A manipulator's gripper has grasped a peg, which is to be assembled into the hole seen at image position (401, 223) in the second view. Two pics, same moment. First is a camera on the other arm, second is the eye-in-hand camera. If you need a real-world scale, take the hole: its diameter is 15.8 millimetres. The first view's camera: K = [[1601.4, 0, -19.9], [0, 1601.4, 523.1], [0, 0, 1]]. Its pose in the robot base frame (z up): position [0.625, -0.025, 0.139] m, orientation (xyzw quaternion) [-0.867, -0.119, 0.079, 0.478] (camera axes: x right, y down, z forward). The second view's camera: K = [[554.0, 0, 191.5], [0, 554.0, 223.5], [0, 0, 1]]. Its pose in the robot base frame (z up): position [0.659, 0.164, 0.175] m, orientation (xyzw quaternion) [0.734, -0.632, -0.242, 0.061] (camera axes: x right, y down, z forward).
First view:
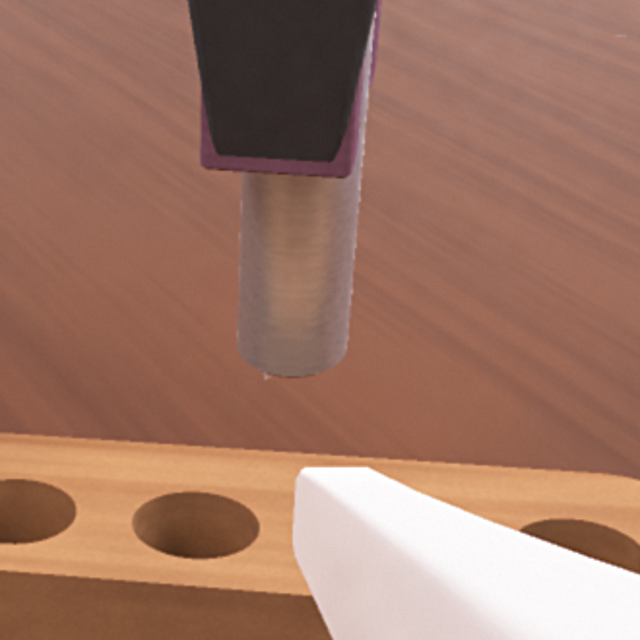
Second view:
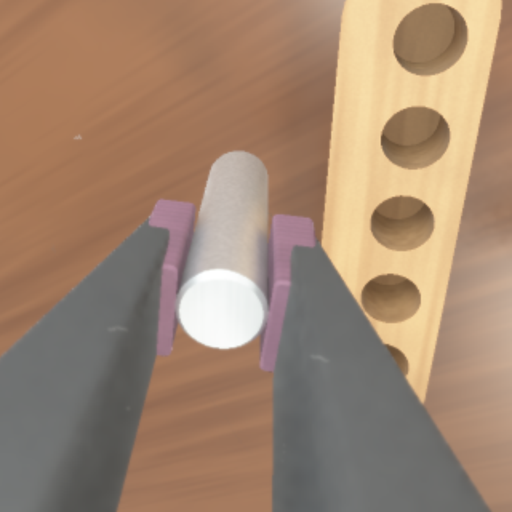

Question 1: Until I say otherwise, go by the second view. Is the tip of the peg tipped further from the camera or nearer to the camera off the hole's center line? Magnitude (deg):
1° nearer

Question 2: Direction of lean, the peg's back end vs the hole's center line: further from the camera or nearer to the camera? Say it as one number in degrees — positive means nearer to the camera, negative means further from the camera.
-1

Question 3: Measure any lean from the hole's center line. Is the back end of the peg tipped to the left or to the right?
right

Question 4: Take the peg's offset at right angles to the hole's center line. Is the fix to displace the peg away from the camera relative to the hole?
Yes

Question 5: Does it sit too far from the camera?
No.
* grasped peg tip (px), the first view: x=291, y=349
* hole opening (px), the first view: x=195, y=524
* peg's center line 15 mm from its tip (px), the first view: x=296, y=259
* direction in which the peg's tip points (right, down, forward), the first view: [0.08, 0.76, 0.65]
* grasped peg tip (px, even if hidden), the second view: x=238, y=177
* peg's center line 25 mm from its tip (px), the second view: x=233, y=217
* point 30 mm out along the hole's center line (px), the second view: x=409, y=279
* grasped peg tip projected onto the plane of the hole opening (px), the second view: x=241, y=173
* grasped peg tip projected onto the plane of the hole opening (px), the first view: x=288, y=375

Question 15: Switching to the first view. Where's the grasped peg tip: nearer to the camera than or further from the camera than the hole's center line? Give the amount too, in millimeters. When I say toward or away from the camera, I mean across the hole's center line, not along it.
42.4 mm further

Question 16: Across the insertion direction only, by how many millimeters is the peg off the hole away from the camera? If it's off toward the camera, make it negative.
+42.4 mm
